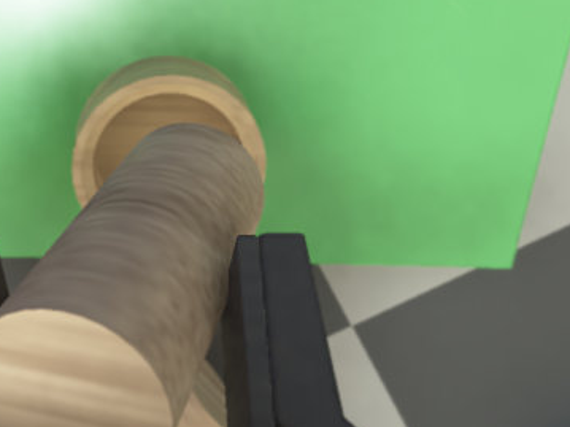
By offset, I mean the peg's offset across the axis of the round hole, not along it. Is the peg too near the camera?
Yes
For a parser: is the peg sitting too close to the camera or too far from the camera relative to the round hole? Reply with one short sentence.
It is too close to the camera.
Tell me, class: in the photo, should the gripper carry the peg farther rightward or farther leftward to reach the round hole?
It should carry it farther leftward.
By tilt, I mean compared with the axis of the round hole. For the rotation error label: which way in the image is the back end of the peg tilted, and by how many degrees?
Left, 18°
